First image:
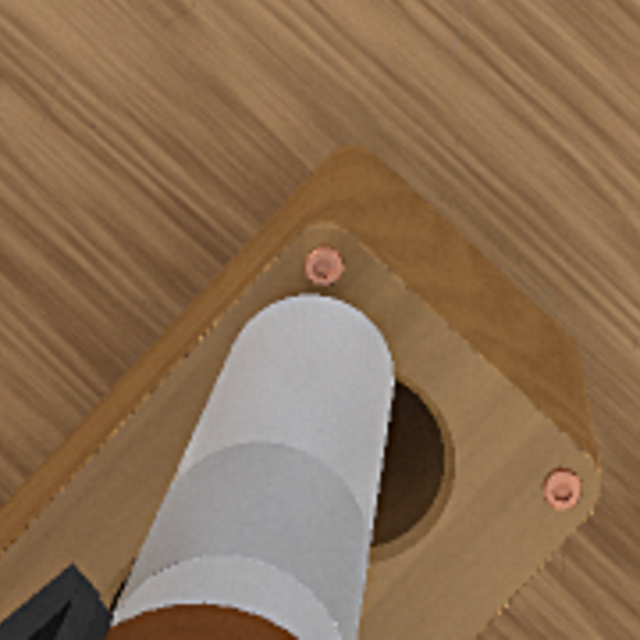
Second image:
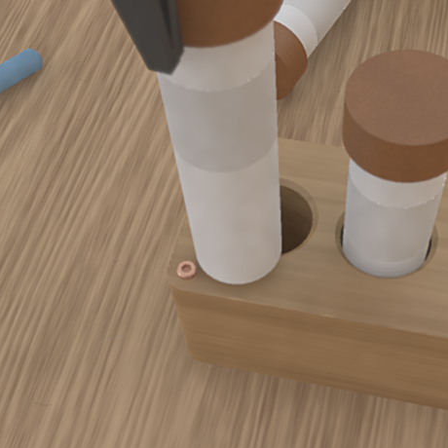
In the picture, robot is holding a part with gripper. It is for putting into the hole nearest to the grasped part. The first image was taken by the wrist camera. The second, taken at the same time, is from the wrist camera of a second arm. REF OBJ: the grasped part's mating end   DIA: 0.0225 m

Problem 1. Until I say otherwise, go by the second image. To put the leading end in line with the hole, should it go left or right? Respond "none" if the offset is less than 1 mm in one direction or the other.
Right
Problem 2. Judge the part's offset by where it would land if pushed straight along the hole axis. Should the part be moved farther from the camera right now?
Yes
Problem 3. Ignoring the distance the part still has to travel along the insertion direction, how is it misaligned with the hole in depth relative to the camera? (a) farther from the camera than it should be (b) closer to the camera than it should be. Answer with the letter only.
b
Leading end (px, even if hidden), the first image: [310, 376]
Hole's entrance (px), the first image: [355, 464]
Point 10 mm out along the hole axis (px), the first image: [348, 500]
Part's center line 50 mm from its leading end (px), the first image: [253, 573]
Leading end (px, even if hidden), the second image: [238, 249]
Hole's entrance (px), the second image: [268, 216]
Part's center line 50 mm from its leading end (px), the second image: [222, 115]
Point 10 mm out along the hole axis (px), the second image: [266, 193]
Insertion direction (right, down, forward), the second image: [0.04, 0.50, 0.86]
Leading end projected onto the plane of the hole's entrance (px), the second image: [239, 251]
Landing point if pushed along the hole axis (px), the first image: [311, 373]
